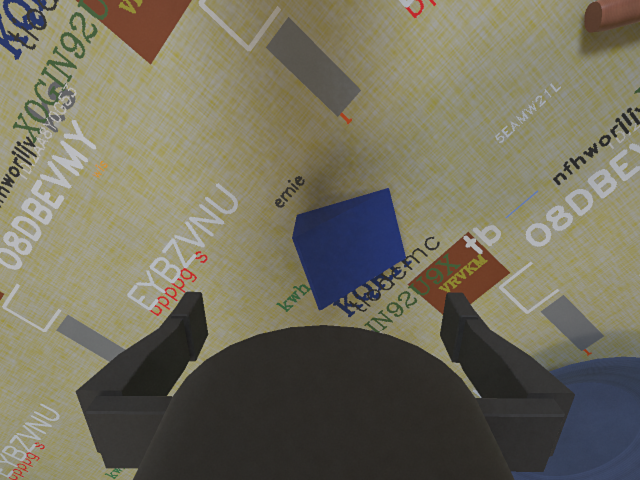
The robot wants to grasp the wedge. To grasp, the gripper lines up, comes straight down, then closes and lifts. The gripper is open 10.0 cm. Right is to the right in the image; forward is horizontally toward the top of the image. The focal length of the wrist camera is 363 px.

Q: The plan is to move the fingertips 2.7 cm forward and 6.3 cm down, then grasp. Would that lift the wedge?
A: No.

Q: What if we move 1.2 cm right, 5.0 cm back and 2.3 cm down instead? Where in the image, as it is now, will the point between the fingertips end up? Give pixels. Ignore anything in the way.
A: (345, 366)

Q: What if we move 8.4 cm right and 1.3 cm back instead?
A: (517, 339)

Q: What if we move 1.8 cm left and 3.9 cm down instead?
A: (289, 269)

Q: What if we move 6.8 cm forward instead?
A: (324, 149)
